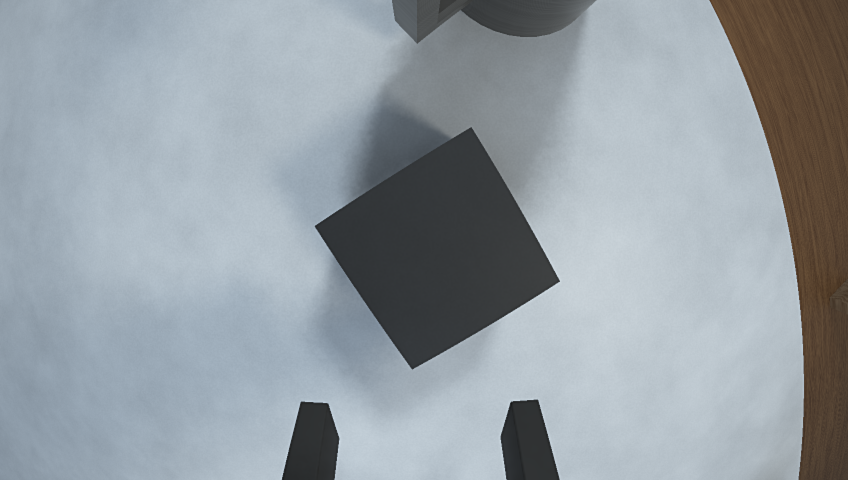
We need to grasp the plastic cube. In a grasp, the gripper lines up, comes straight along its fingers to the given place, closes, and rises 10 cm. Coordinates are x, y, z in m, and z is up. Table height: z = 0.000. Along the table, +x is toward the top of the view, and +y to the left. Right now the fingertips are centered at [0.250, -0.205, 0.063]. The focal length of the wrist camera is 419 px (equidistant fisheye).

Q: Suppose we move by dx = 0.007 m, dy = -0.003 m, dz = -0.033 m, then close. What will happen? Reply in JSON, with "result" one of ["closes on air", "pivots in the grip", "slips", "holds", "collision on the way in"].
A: {"result": "slips"}

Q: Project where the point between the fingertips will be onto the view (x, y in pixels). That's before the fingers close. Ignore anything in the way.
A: [428, 354]
